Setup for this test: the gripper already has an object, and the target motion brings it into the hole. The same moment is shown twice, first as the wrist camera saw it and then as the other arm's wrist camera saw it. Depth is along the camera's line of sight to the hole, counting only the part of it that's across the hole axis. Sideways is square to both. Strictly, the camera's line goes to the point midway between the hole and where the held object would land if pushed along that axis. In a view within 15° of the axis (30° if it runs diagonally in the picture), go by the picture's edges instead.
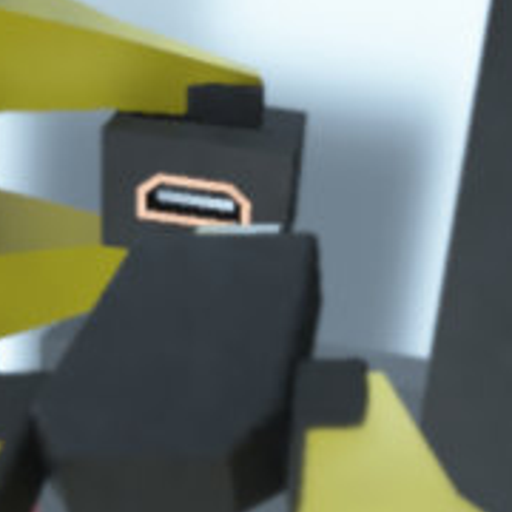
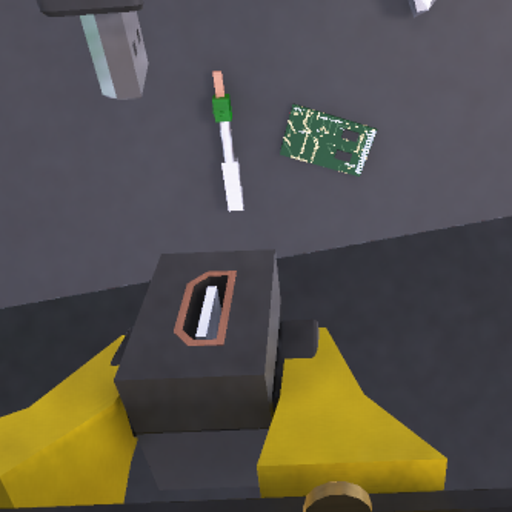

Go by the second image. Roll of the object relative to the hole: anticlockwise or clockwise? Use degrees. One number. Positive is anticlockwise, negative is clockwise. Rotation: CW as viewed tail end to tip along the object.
10
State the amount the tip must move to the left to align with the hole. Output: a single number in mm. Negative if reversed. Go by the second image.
-3.0
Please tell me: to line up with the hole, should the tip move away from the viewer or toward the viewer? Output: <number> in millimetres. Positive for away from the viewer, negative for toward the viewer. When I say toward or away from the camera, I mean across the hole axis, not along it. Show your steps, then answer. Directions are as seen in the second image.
The second image: tip at [126, 82], hole at [205, 305]
The first image: tip at [242, 241], hole at [194, 202]
Let g be the gap along the axis, d the offset away from the second image's camera, and s the offset to the right in the second image
s ≈ -3.0 mm
In the second image it looks 28.6 mm out along the axis: 0.8 g + 0.6 d + 0.01 s = 28.6
In the first image it looks 1.3 mm out along the axis: 0.39 g - 0.6 d + 0.7 s = 1.3
Solving: g = 26.9 mm, d = 11.8 mm
=> -11.8
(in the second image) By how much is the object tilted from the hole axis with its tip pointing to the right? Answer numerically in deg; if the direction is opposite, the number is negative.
0
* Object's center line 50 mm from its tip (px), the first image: [149, 484]
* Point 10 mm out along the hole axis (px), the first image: [180, 227]
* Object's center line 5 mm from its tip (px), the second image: [115, 36]
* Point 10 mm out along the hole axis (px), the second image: [191, 244]
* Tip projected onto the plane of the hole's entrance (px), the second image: [174, 264]
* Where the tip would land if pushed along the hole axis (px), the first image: [268, 170]
